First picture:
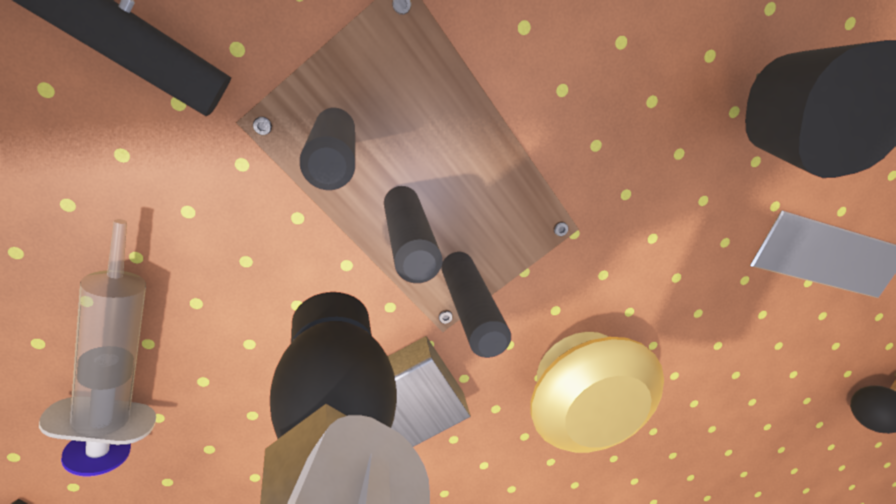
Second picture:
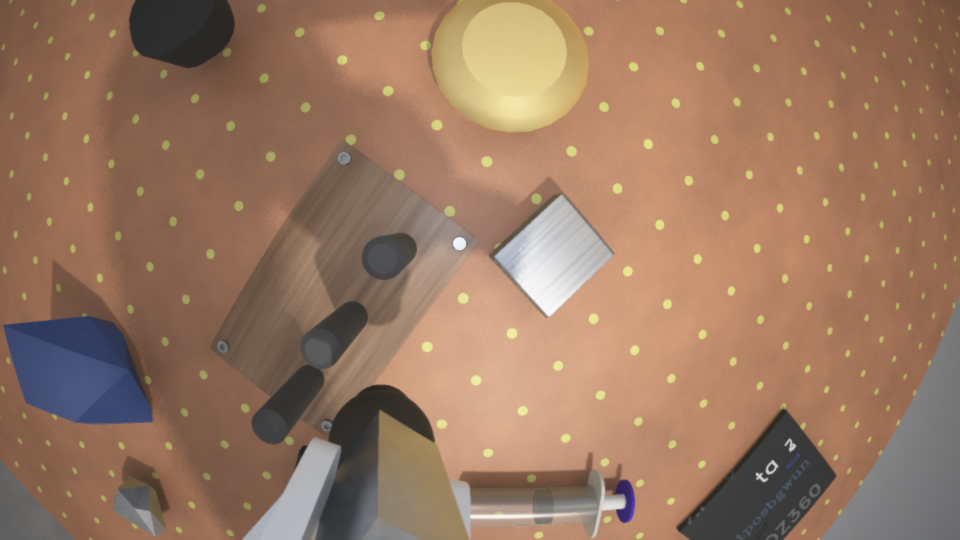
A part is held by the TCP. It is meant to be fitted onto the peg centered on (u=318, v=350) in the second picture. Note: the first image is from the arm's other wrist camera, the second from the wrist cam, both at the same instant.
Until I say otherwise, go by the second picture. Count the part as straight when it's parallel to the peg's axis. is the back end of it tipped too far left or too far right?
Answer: right

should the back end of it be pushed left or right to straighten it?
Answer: left

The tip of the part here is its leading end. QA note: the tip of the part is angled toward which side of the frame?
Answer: Left

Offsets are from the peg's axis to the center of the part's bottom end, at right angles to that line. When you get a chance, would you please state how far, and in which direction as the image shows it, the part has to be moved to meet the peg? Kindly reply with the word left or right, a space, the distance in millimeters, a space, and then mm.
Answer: left 18 mm

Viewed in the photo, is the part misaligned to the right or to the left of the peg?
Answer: Right

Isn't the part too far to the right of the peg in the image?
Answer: Yes

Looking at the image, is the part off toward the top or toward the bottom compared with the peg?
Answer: It's off toward the bottom of the image.

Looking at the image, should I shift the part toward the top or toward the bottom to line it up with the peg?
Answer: Shift it toward the top of the image.

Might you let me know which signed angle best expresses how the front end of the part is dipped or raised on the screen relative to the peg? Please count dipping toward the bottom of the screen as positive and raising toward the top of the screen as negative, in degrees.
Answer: +5.7°

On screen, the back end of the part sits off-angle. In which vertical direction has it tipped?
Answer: Up
